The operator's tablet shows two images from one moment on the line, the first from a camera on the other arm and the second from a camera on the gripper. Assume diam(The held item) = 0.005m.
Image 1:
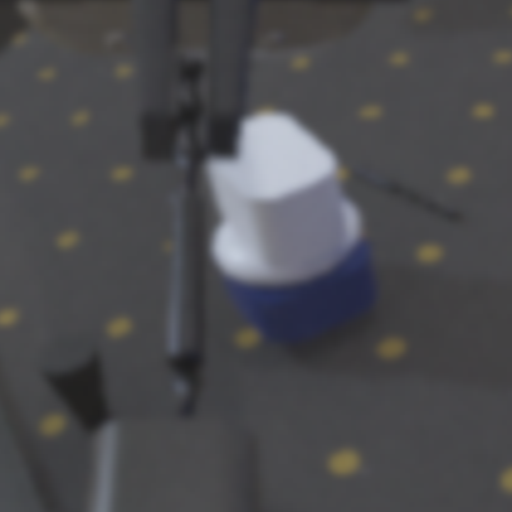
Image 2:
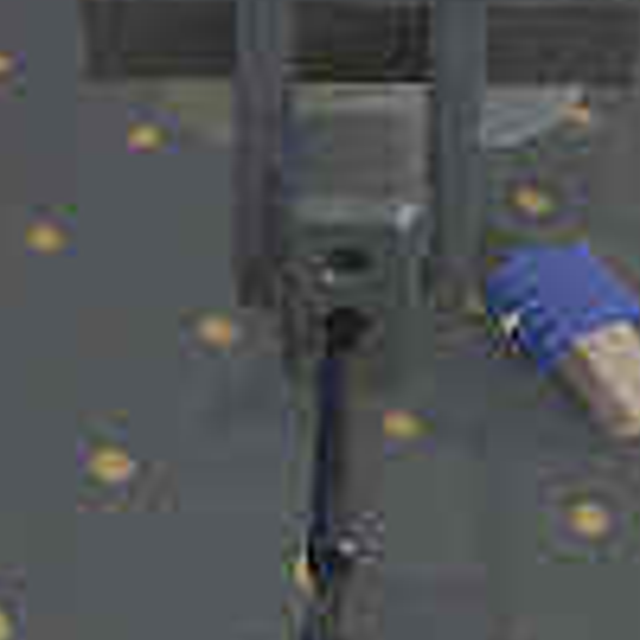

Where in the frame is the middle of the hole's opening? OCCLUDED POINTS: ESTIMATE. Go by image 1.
(182, 460)
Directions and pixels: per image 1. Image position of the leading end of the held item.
(185, 365)
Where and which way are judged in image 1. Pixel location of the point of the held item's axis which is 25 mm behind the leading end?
(188, 235)
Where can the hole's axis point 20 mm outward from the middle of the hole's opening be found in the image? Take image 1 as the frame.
(186, 352)
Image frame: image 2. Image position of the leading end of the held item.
(340, 366)
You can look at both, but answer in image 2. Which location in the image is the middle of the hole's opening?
(344, 265)
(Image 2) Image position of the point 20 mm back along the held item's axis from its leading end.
(334, 481)
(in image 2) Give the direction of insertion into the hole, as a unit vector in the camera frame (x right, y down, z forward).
[0.02, -0.68, 0.73]
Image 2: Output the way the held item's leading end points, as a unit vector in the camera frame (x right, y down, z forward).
[0.01, -0.56, 0.83]
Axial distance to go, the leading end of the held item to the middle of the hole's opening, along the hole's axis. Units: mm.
17.5 mm
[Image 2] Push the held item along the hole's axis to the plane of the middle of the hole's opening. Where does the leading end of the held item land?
(345, 265)
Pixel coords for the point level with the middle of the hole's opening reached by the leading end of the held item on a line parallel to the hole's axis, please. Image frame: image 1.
(182, 460)
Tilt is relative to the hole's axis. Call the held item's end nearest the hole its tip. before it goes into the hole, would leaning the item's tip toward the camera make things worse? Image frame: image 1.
no
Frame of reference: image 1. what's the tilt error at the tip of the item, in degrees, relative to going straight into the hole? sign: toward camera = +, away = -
-9°
